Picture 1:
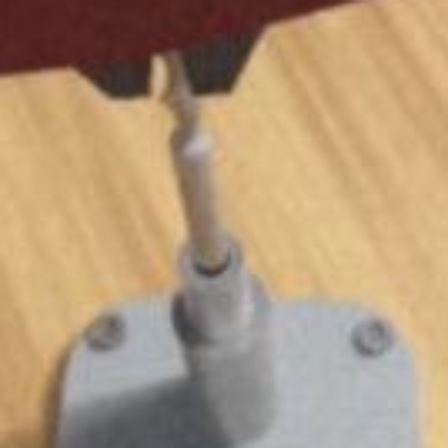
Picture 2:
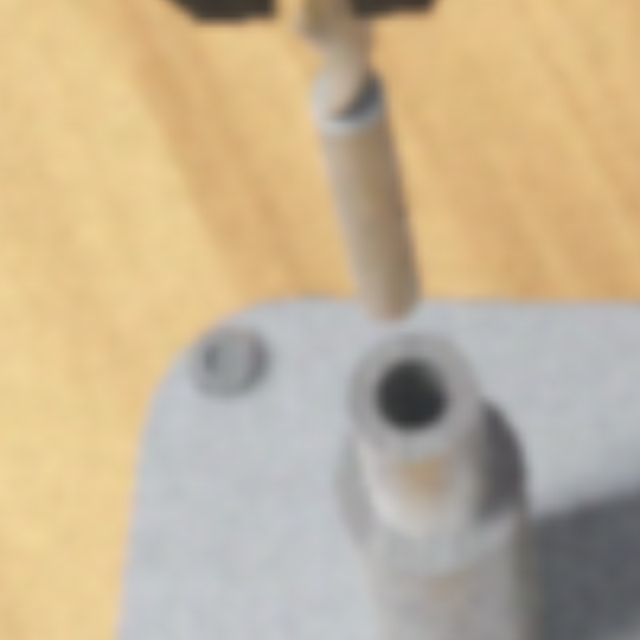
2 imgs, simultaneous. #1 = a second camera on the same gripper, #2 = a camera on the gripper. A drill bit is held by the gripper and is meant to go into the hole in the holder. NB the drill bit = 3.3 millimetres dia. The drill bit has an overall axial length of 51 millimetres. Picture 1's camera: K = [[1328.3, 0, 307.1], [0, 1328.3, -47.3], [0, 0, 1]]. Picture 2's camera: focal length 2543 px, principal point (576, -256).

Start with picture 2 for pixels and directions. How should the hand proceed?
Move the drill bit 2.7 mm closer to the camera. Then guide it straight in.
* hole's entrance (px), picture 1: (210, 258)
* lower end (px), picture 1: (210, 253)
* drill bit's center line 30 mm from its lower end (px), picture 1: (179, 93)
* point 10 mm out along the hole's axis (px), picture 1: (202, 215)
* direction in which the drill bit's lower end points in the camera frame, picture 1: [0.02, 0.59, 0.81]
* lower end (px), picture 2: (390, 293)
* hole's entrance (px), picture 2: (413, 394)
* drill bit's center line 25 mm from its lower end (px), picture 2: (342, 70)
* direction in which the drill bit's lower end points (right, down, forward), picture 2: [0.02, 0.55, 0.84]
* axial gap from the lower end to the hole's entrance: 7.2 mm
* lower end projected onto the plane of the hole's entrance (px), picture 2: (401, 345)
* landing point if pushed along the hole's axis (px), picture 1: (216, 283)
